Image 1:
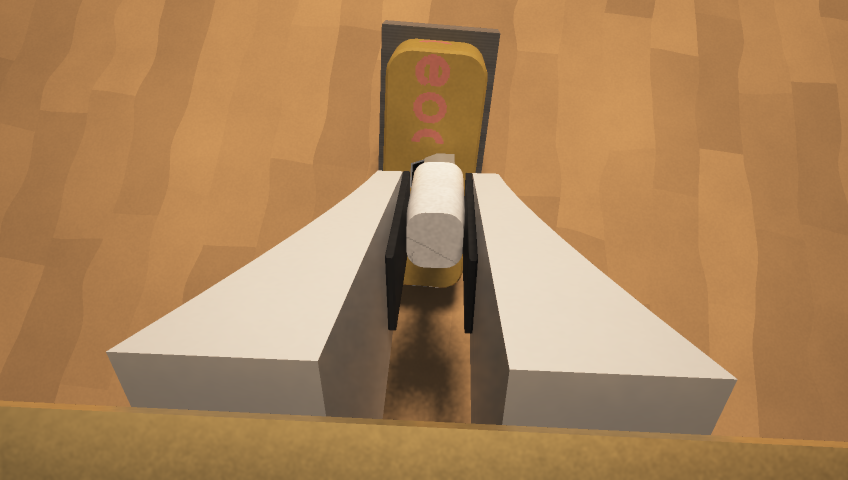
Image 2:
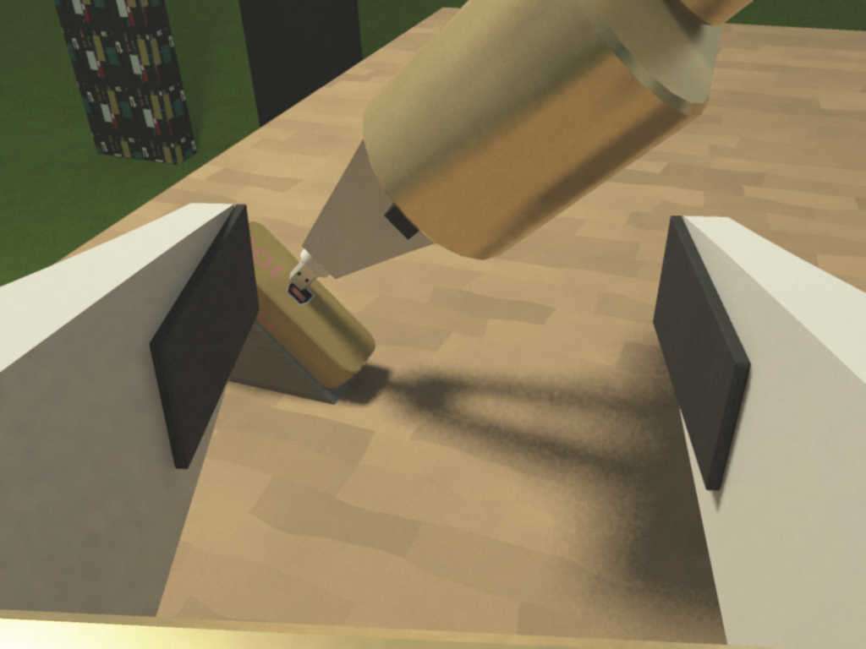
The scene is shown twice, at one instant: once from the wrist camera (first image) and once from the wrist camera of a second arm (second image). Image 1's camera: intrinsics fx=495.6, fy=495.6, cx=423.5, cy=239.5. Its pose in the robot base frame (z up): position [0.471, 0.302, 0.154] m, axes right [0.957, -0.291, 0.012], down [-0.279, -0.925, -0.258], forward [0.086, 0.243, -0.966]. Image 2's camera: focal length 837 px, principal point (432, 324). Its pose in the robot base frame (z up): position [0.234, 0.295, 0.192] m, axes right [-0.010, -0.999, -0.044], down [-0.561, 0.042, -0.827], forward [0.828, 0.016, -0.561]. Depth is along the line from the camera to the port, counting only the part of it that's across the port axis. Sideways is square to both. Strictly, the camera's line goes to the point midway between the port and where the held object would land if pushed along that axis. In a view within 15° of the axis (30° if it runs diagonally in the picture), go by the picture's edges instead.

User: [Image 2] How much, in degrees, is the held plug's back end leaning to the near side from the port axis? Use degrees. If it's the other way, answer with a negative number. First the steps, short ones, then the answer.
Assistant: Tip at (299, 279)
10 mm back along its center line: (313, 265)
If it were straight, that would be at (314, 265)
The difference has a component of 0.0 px to the near side
At about 1.93 px/mm, that's 0.0 / 1.93 = 0.0 mm
Its back end leans asin(0.0 / 10) = 0° that way
So: 0
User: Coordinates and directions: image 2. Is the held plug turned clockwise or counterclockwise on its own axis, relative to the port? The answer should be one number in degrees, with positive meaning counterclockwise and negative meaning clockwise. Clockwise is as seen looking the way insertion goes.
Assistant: 4
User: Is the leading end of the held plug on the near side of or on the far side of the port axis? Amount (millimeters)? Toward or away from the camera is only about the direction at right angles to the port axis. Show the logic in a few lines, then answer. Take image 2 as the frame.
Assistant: Image 2: tip at (299, 279), port at (299, 292)
Image 1: tip at (439, 168), port at (427, 176)
Let g be the gap along the axis, d the offset away from image 2's camera, and s the offset downward in image 2
s ≈ -3.3 mm
In image 2 it looks 3.1 mm out along the axis: 0.72 g + 0.7 d + 0.01 s = 3.1
In image 1 it looks 2.7 mm across the axis (right is positive): 1.0 d = 2.7
Solving: g = 1.7 mm, d = 2.7 mm
So: 2.7 mm to the far side
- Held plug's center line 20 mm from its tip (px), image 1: (437, 201)
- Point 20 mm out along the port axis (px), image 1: (423, 212)
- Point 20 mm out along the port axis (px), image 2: (330, 264)
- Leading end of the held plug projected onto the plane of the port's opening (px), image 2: (296, 282)
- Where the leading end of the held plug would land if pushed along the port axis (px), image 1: (439, 166)
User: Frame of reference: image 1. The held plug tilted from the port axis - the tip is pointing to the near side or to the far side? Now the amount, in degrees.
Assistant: 2 degrees to the far side
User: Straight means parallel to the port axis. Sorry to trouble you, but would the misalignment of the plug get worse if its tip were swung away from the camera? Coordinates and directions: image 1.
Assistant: Yes
